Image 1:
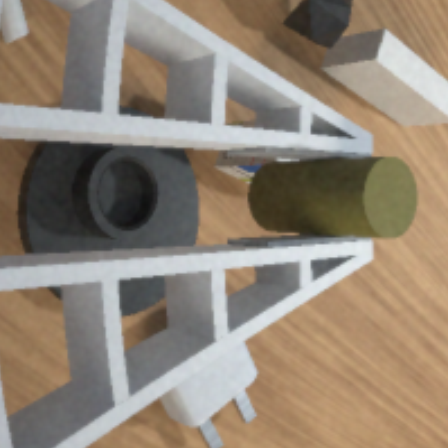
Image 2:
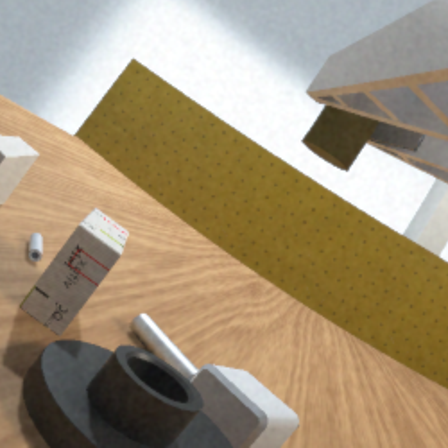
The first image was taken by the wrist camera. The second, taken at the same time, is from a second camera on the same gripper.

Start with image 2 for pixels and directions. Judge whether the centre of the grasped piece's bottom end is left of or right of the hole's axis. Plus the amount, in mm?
right, 1 mm

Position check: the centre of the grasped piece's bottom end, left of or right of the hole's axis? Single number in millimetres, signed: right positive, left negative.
1

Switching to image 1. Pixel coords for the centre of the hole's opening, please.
[128, 193]

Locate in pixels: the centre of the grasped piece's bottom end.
[275, 196]

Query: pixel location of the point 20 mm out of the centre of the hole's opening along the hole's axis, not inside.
[153, 193]

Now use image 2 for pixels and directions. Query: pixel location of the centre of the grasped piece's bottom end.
[324, 156]

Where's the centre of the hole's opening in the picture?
[160, 377]

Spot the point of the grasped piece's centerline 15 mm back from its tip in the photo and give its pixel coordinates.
[349, 117]

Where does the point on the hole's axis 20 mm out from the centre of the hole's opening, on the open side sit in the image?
[196, 331]

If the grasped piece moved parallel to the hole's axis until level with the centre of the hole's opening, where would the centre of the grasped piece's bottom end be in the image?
[162, 378]

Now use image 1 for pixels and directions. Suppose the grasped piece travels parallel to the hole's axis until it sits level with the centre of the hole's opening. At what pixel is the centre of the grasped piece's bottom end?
[128, 196]

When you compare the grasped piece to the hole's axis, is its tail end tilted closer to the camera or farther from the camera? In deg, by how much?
0 deg

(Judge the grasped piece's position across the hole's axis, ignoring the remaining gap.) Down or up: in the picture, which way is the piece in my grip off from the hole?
down

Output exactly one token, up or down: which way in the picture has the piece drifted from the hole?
down
